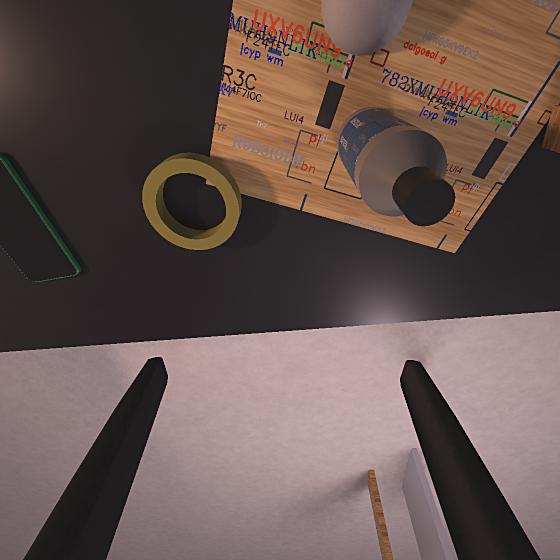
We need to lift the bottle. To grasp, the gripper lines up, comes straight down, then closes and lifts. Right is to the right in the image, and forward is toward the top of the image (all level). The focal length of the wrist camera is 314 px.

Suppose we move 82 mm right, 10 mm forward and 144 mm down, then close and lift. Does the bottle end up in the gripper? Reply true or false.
true

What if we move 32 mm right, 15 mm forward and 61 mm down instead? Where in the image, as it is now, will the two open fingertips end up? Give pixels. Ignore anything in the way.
[276, 232] and [442, 233]

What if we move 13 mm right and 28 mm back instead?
[219, 420] and [422, 423]

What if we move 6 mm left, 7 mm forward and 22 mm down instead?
[163, 301] and [369, 302]
